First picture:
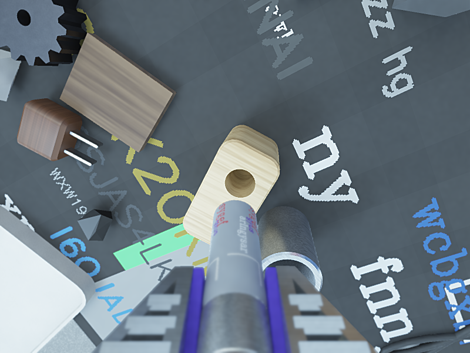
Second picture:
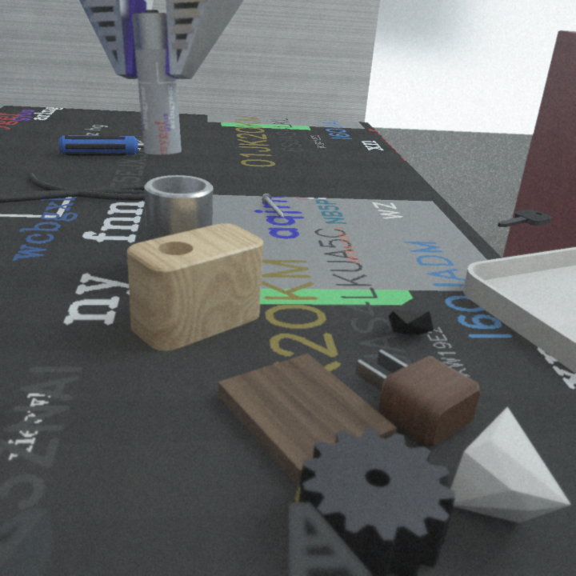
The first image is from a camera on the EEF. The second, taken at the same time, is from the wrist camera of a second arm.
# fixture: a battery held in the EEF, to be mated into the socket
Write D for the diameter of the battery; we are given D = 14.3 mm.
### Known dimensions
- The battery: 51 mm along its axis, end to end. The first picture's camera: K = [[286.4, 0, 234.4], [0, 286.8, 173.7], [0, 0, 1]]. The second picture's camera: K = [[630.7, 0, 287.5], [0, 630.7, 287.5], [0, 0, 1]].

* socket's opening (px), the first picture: (240, 183)
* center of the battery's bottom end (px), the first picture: (234, 217)
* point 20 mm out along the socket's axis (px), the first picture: (235, 201)
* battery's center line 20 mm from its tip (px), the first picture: (234, 259)
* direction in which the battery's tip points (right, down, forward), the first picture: [0.00, -0.42, 0.91]
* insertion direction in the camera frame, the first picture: [0.12, -0.34, 0.93]
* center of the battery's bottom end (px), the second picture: (162, 152)
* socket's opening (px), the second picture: (175, 248)
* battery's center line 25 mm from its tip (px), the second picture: (157, 85)
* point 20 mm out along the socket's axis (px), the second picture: (175, 203)
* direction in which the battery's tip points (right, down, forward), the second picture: [0.01, 0.94, 0.34]
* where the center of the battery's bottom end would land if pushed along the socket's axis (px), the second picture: (165, 250)
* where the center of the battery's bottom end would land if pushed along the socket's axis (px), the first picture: (245, 175)
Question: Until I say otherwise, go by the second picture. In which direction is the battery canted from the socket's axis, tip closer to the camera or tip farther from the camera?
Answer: closer
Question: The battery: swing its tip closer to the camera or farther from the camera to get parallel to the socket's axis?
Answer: farther
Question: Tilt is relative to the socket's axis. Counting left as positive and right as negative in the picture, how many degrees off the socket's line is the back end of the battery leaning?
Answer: 3°
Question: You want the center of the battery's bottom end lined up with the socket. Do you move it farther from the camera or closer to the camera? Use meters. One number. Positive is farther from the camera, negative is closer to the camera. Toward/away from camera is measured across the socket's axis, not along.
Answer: +0.0025
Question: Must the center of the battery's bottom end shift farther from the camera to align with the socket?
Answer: yes
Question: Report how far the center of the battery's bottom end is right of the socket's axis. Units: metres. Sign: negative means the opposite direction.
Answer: -0.0045
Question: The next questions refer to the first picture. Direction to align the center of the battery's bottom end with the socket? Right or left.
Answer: left
